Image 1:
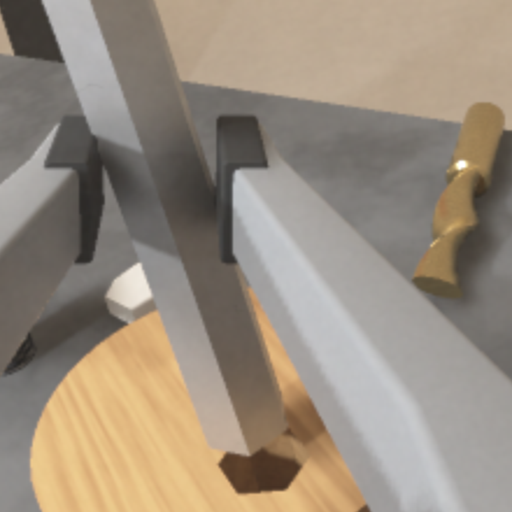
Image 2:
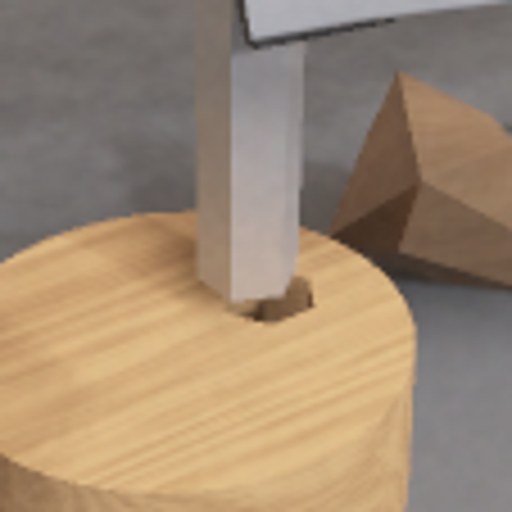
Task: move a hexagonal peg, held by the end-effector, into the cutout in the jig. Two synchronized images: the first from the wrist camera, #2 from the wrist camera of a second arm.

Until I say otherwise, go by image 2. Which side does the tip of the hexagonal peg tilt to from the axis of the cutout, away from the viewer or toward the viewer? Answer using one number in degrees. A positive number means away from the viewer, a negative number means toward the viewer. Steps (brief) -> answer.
If it were straight, the hexagonal peg would be seen about 57° from end-on
It's seen about 54° from end-on
Its top leans 57 - 54 = 3° toward the viewer, so its tip points away from the viewer
Answer: 3
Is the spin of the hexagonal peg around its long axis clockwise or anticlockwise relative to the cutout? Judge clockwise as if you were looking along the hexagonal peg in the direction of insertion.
clockwise
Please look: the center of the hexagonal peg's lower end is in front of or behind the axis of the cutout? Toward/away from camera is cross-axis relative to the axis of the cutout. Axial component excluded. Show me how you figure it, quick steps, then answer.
Image 2: tip at (247, 272), cutout at (267, 295)
Image 1: tip at (246, 421), cutout at (263, 459)
Let g be the gap along the axis, d the offset away from image 2's camera, and s the offset to the right in image 2
s ≈ -3.2 mm
In image 2 it looks 3.8 mm out along the axis: 0.83 g + 0.56 d = 3.8
In image 1 it looks -1.2 mm across the axis (right is positive): 0.95 d - 0.3 s = -1.2
Solving: g = 6.1 mm, d = -2.3 mm
Answer: in front
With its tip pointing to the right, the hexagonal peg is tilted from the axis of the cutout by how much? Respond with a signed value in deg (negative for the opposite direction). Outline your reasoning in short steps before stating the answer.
Tip at (247, 272)
30 mm back along its center line: (249, 116)
If it were straight, that would be at (244, 112)
The difference has a component of 5.2 px to the right
At about 6.4 px/mm, that's 5.2 / 6.4 = 0.8 mm
Its top leans asin(0.8 / 30) = 2° that way, so its tip points to the left
Answer: -2
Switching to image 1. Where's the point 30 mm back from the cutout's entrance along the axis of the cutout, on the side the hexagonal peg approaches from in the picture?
(226, 326)
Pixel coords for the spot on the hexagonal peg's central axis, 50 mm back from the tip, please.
(167, 193)
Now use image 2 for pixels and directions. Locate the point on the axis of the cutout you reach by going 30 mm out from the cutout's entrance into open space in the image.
(265, 140)
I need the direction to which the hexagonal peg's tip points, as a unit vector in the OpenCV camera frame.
[-0.02, 0.84, 0.55]
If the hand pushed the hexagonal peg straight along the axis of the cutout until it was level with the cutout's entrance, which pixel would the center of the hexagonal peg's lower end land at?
(248, 303)
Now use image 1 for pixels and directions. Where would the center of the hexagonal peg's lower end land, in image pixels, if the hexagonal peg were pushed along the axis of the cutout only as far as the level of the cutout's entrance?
(253, 446)
